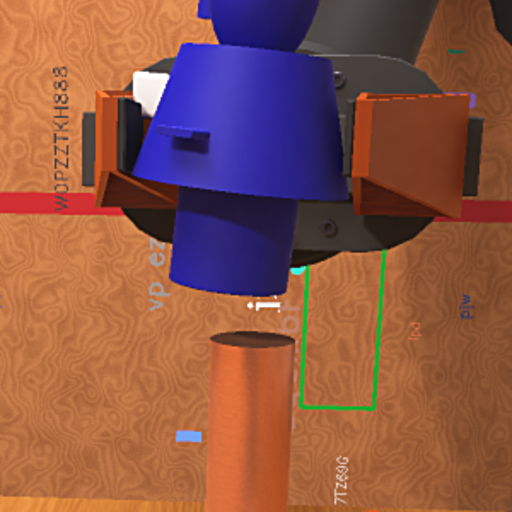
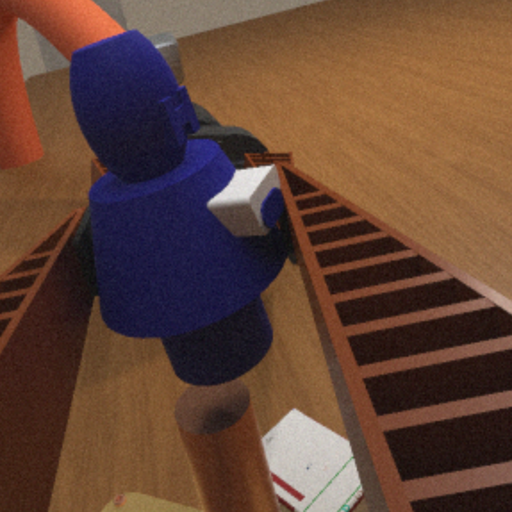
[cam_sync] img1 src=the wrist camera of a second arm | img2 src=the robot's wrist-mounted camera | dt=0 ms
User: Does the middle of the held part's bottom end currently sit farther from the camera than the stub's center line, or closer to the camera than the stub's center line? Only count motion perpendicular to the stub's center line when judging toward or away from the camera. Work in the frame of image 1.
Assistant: Closer
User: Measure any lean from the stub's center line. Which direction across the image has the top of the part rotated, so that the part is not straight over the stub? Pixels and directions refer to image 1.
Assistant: Right
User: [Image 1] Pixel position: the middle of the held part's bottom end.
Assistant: (227, 284)
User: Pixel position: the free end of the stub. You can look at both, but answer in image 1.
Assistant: (252, 339)
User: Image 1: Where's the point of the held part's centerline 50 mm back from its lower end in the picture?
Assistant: (256, 53)
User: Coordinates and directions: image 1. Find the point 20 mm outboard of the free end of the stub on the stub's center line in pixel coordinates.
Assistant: (255, 252)
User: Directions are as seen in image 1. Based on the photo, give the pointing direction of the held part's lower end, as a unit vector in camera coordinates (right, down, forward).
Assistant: [-0.11, 0.96, 0.27]
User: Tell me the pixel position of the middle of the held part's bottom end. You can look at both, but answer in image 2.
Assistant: (222, 347)
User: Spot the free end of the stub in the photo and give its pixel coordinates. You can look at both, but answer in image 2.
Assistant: (212, 403)
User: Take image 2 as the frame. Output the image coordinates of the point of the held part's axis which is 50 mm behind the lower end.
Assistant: (154, 169)
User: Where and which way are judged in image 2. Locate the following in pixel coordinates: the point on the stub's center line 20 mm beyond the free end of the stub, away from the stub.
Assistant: (192, 335)
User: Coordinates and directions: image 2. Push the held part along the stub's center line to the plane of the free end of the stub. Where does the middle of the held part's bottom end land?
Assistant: (234, 389)
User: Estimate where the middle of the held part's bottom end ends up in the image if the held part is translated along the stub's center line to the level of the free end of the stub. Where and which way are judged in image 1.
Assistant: (225, 340)
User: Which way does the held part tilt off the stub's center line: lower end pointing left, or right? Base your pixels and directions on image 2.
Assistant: Right
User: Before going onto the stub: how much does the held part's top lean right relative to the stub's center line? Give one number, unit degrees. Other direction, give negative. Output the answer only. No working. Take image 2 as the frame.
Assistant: -5
